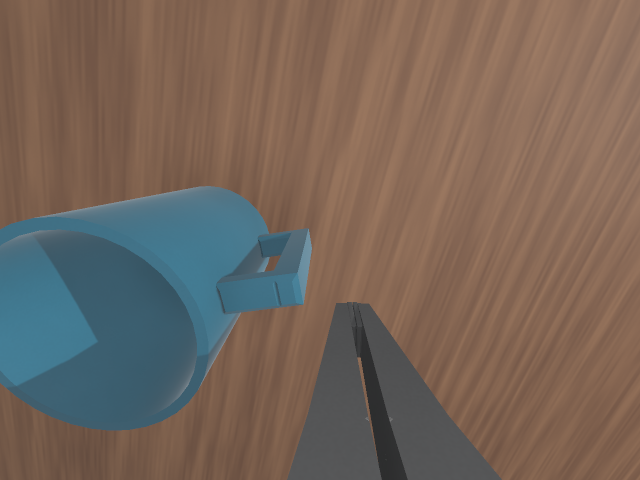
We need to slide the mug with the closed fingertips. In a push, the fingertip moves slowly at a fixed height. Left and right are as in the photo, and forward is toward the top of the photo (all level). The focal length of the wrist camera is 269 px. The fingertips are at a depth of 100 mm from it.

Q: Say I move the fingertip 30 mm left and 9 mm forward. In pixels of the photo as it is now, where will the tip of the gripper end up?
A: (271, 292)

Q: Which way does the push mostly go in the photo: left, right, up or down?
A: left

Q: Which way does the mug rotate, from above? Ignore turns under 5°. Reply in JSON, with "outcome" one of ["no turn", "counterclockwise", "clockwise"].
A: {"outcome": "counterclockwise"}

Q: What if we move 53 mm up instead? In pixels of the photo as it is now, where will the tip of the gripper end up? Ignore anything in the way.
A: (378, 472)

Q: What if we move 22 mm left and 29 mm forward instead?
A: (289, 241)

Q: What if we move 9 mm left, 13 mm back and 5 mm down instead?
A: (328, 337)

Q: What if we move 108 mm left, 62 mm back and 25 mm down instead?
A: (141, 390)

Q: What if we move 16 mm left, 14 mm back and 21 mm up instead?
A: (303, 392)

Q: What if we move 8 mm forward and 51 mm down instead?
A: (343, 251)

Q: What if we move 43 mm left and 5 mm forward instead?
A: (236, 302)
